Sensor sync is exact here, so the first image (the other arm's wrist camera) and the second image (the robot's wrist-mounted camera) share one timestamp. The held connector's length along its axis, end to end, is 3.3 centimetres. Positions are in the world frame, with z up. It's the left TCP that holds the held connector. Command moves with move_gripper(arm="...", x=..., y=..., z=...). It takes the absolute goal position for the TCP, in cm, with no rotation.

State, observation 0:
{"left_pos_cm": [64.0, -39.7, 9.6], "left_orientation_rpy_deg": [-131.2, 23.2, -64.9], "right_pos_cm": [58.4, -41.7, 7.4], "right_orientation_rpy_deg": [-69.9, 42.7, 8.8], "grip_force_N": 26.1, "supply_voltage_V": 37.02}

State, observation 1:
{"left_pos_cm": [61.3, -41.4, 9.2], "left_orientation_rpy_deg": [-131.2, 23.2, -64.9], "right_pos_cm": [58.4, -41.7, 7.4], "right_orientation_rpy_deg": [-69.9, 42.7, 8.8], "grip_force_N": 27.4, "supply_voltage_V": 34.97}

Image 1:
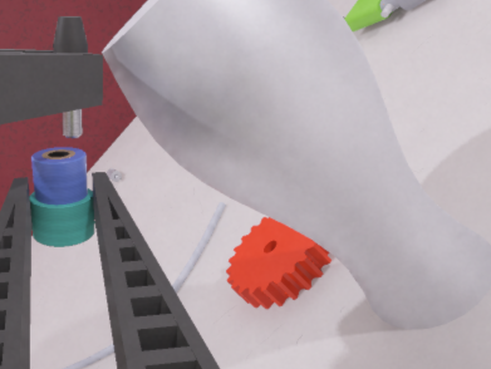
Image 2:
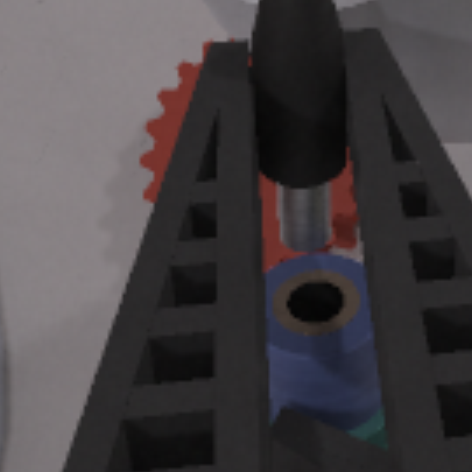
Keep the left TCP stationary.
move_gripper(arm="left", x=61.3, y=-41.4, z=9.2)
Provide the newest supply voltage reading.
34.97 V
